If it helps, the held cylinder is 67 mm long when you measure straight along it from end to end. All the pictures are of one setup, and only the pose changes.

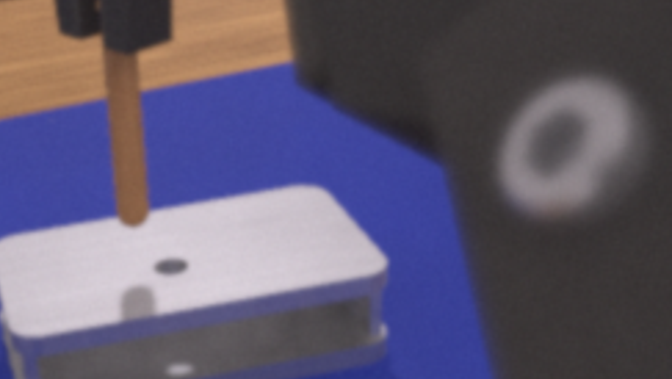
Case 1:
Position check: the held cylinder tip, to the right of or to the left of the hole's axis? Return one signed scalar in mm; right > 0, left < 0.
-7.9

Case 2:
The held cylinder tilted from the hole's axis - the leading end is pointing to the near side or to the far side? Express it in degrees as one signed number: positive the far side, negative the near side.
0

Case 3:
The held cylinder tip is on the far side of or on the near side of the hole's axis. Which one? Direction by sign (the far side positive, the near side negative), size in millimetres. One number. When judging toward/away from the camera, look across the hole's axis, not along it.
1.6

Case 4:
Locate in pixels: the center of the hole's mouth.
(171, 266)

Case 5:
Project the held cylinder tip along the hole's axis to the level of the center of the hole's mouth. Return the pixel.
(138, 266)

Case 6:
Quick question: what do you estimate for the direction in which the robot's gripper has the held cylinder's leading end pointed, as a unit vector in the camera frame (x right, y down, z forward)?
[0.09, 0.89, 0.45]

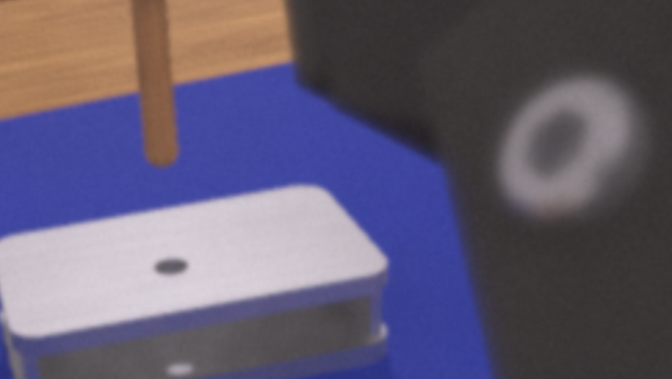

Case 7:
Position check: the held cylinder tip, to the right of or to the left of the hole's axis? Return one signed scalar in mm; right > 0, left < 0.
0.0

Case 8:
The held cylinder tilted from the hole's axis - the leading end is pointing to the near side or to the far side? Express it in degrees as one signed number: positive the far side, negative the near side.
0

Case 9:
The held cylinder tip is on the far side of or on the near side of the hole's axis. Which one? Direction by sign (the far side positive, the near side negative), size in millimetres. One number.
0.0

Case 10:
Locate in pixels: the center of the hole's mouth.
(171, 266)

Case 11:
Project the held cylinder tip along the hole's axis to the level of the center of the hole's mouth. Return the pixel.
(171, 266)

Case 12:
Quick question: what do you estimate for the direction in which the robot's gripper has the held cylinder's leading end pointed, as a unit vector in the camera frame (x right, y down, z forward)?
[0.11, 0.88, 0.46]

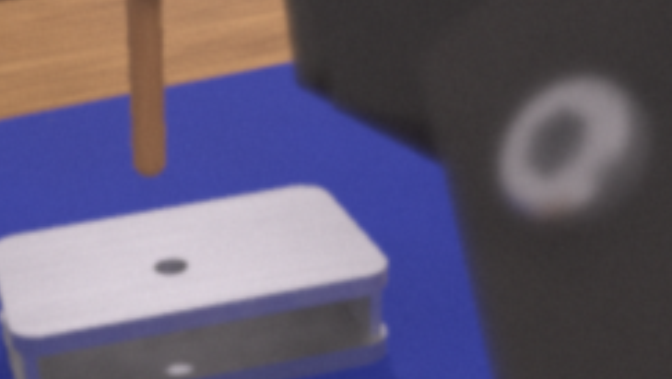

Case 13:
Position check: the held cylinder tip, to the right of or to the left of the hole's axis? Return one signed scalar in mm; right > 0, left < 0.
-3.1

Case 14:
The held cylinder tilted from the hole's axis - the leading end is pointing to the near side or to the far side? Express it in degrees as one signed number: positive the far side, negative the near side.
-2

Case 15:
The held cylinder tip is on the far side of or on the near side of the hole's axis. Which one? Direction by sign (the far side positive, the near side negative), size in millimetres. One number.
-1.2

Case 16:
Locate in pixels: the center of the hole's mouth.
(171, 266)

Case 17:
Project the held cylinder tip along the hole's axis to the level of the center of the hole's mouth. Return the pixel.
(158, 270)

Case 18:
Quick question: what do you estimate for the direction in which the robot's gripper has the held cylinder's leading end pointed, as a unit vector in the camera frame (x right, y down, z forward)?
[0.06, 0.90, 0.43]

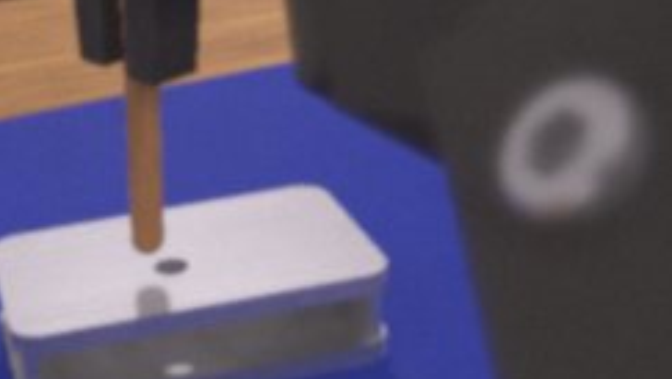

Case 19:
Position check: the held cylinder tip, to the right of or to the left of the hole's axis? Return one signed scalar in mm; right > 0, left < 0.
-5.1

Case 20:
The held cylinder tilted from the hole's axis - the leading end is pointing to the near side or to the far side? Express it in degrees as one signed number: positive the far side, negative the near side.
1

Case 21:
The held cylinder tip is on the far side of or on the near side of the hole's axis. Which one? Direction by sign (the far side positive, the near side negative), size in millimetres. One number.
-3.8

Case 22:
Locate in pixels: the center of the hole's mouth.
(171, 266)

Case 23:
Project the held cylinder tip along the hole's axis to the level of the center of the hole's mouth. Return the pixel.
(150, 276)

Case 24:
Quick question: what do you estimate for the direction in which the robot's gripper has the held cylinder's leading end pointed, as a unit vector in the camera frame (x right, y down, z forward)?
[0.06, 0.88, 0.48]

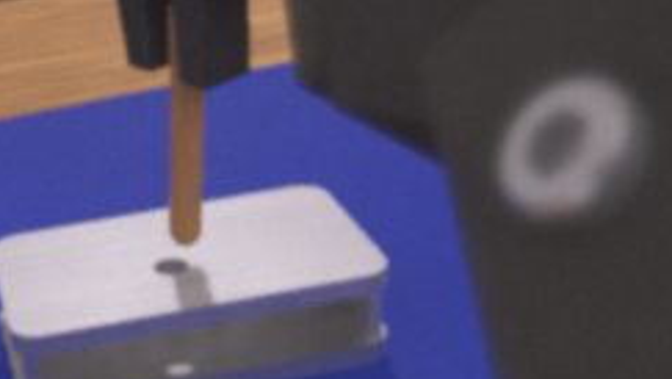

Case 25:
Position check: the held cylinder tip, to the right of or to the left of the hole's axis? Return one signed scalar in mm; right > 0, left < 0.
3.8

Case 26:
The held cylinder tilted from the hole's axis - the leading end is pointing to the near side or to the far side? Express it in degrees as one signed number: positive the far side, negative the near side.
6

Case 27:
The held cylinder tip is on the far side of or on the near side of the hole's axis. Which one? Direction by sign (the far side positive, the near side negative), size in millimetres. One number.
3.1

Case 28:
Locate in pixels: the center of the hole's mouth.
(171, 266)

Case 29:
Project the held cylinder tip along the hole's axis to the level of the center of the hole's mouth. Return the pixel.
(186, 259)

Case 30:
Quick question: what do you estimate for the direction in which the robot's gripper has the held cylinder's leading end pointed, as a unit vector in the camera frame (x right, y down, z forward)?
[0.03, 0.83, 0.56]

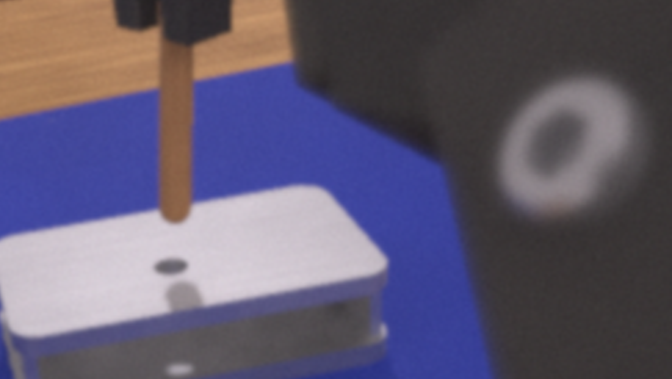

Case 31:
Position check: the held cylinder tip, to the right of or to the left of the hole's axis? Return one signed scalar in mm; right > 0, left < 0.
1.8

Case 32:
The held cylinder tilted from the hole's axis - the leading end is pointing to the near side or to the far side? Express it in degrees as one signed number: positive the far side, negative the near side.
-4

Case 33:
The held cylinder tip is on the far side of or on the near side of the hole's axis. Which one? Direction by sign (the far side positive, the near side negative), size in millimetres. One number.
1.4

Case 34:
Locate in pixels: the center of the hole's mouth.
(171, 266)

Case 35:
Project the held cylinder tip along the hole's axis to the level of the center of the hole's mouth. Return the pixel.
(178, 263)

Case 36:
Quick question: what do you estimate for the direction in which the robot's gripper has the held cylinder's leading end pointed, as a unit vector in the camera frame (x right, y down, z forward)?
[0.02, 0.91, 0.40]

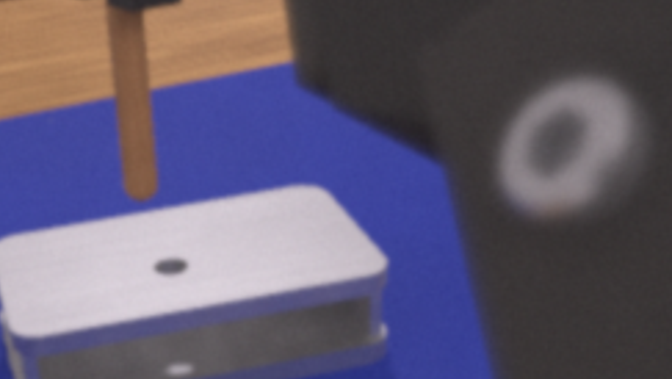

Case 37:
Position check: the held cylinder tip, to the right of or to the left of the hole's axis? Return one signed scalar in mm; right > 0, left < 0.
-5.2

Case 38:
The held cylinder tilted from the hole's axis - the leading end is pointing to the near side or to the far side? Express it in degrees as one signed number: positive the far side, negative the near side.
0

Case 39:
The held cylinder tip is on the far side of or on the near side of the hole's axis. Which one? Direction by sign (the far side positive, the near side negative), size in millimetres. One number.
-9.9

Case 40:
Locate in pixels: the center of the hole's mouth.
(171, 266)

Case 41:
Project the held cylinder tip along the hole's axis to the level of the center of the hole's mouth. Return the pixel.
(150, 288)

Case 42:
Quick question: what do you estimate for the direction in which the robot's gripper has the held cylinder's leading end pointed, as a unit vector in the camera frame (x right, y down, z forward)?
[0.11, 0.88, 0.46]

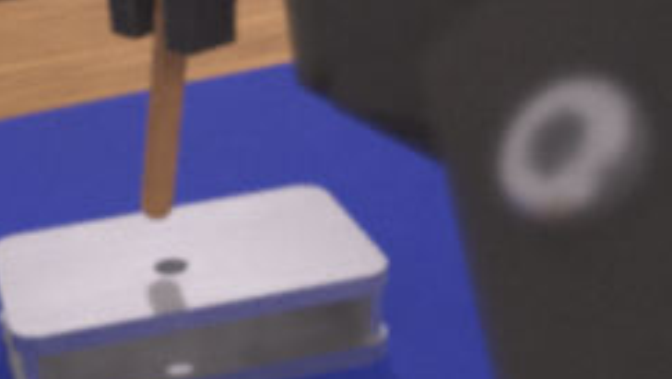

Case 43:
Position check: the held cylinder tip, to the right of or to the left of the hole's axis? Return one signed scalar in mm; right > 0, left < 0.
-2.6

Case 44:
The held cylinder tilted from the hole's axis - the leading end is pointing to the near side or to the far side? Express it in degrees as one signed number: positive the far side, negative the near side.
5

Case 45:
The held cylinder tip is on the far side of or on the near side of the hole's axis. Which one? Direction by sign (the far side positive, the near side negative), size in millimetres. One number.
4.0

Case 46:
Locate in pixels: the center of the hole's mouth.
(171, 266)

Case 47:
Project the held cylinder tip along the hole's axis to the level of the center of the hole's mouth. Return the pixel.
(159, 259)

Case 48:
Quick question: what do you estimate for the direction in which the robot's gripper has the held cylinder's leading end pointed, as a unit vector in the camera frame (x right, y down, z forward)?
[-0.04, 0.84, 0.54]
